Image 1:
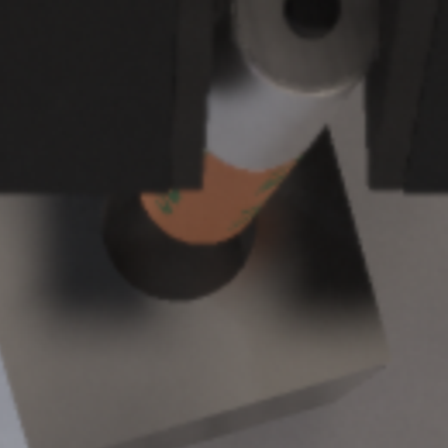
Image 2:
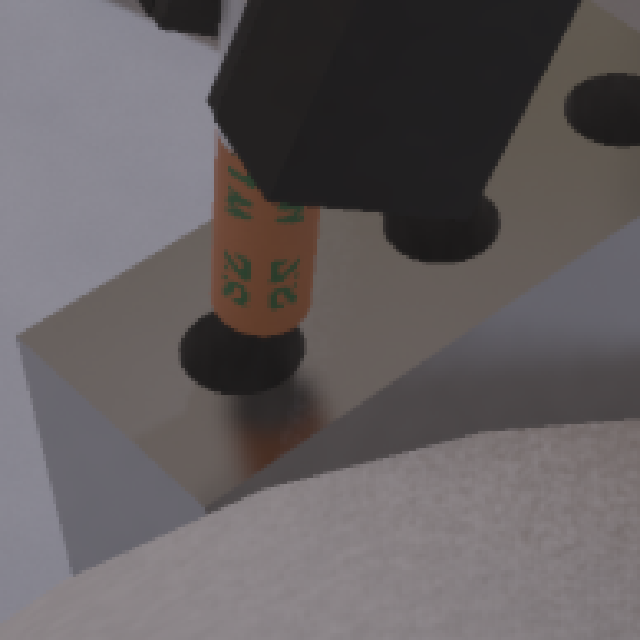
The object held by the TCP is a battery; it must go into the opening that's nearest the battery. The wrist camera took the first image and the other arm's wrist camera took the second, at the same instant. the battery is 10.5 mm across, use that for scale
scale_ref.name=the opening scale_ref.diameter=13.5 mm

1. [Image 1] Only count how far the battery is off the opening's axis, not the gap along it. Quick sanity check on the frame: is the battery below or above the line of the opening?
Above

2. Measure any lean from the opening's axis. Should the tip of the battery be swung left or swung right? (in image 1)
It should be swung right.

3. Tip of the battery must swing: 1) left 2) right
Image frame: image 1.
2

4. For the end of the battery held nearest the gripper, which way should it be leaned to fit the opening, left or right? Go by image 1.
left

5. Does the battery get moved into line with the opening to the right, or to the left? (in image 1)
left

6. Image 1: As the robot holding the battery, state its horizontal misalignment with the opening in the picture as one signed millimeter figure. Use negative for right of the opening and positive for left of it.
-1.5 mm

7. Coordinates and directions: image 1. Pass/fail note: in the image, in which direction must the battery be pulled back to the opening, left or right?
Left

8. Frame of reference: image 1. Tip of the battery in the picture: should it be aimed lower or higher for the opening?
higher
